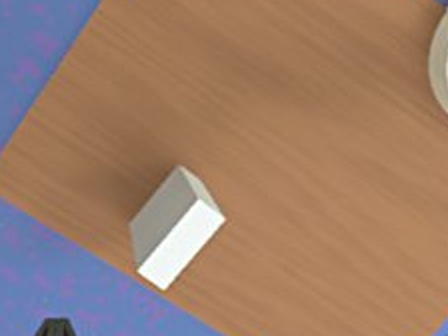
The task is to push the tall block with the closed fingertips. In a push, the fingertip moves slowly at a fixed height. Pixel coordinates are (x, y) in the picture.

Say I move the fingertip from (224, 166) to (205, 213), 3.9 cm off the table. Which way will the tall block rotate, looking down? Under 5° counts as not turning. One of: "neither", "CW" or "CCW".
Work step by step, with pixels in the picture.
In the picture, it goes mostly down.
The center of mass is at (172, 221). Projected to the push's height, it's at (174, 228).
The push's line passes right of the center of mass.
Pushing down, right of the center of mass, turns it clockwise.
Answer: CW
